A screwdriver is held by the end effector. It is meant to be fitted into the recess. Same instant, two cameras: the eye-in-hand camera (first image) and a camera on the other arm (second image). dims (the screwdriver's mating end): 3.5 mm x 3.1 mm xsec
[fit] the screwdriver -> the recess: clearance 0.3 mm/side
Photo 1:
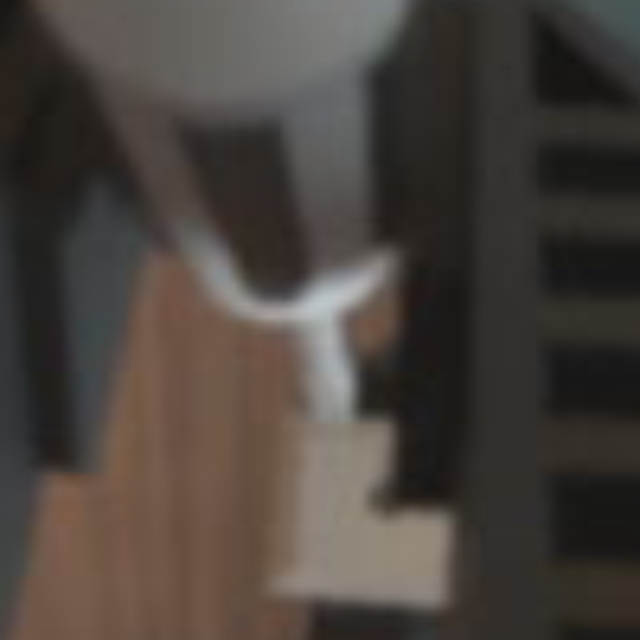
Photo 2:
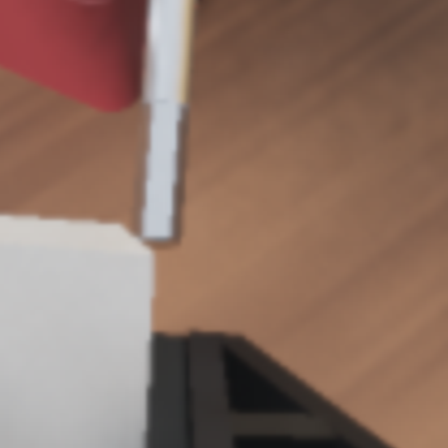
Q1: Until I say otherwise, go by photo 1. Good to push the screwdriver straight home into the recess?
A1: Not yet. Shift the screwdriver 4.7 mm to the right and 7.2 mm toward the bottom of the picture. Then guide it straight in.
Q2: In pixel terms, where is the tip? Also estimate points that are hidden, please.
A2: (333, 410)
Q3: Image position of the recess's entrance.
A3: (387, 497)
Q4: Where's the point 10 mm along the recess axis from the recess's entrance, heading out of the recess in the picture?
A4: (389, 491)
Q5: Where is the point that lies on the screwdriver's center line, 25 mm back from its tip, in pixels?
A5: (324, 372)
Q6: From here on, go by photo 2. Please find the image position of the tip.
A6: (155, 244)
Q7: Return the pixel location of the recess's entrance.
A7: (47, 237)
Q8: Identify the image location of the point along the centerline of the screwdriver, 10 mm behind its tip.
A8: (165, 108)
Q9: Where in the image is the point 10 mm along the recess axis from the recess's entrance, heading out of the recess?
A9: (59, 92)
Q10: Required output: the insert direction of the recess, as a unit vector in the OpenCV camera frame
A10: [-0.03, 0.88, -0.47]
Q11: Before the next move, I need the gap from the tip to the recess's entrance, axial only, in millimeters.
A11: 1.1 mm
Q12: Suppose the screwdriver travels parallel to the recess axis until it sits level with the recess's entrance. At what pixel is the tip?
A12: (154, 260)
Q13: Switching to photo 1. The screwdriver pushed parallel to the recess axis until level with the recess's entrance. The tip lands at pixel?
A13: (334, 411)
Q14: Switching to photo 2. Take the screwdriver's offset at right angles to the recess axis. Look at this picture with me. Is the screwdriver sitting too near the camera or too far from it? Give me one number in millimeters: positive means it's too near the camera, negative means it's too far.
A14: -4.8 mm
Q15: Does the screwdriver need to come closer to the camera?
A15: Yes.
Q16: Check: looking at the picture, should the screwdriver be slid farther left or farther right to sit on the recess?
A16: Farther left
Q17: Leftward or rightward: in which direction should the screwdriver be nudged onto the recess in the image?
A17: Leftward
